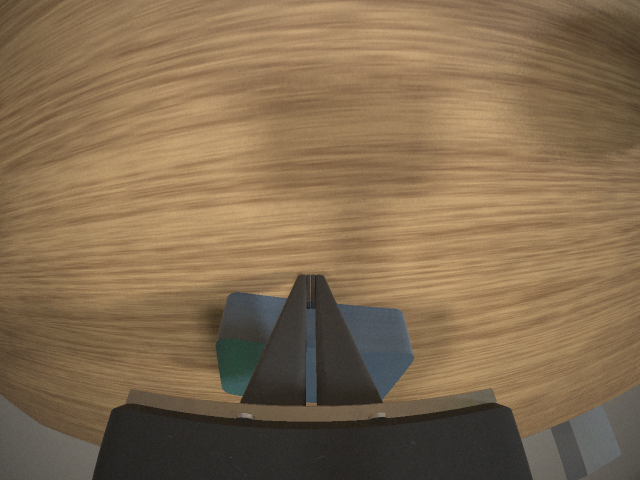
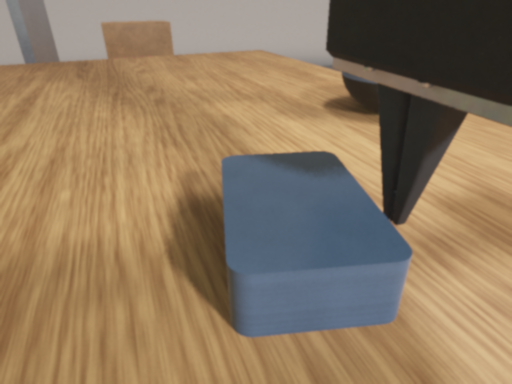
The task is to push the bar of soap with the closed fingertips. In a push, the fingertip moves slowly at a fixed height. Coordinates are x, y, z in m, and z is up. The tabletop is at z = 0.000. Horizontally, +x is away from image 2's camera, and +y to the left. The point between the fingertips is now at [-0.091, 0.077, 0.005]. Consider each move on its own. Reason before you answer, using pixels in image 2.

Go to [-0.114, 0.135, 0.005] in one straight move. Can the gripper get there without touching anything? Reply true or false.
Path of the gripper's tip: [393, 219] to [273, 251]
Height above the table: 0.005 m to 0.005 m
After 0.016 m, a finger hits the bar of soap at [352, 177].
Answer: false

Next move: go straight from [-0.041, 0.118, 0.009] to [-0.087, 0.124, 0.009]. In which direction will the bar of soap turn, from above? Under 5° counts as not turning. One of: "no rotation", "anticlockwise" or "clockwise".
Center of mass: [293, 221]
Path: [296, 169] to [294, 209]
The line of the push goes through the center of mass.
That leaves almost no lever to turn it.
Answer: no rotation
